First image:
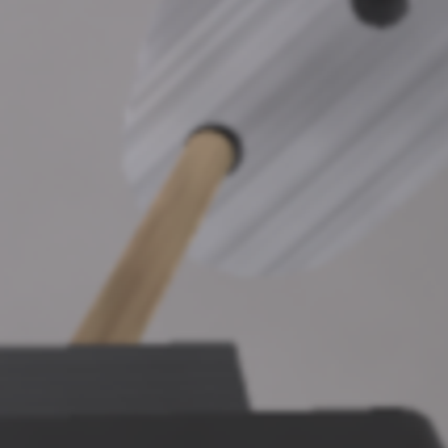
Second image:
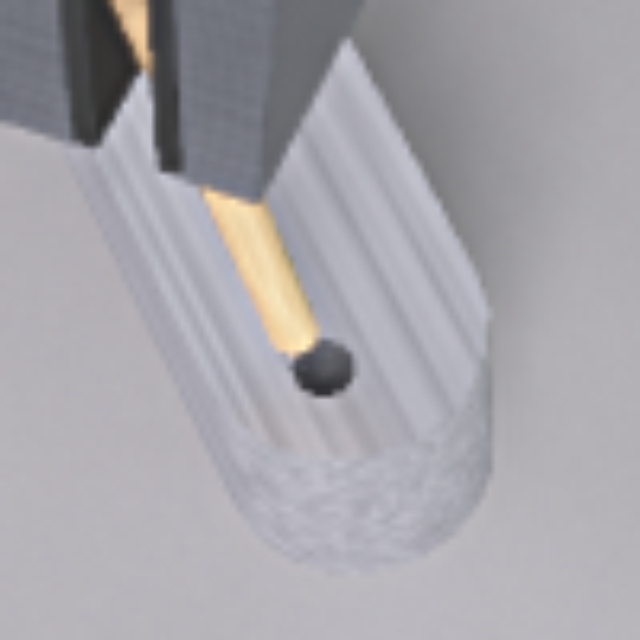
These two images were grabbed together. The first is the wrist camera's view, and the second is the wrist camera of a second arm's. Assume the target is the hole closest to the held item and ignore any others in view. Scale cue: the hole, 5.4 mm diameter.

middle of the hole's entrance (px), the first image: [214, 151]
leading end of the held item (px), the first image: [208, 154]
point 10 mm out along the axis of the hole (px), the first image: [209, 197]
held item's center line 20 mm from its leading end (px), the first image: [155, 251]
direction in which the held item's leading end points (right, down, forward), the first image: [0.29, -0.35, 0.89]
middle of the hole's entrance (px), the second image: [324, 368]
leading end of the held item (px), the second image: [294, 330]
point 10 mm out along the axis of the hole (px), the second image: [316, 313]
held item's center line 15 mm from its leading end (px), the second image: [266, 268]
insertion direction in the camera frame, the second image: [0.01, 0.48, 0.88]
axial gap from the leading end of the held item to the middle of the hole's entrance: 6 mm
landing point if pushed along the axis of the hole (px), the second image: [299, 363]
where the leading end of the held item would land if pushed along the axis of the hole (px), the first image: [211, 128]
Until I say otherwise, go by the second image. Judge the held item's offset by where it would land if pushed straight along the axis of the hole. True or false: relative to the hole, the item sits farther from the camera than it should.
True
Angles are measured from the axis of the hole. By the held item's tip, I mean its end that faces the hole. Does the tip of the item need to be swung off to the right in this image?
No.
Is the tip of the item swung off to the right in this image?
Yes.
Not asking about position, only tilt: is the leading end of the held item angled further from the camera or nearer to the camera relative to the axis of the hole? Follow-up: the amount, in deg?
further, 7°
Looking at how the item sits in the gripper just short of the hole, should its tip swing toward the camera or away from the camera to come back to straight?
Its tip should swing 7° toward the camera.
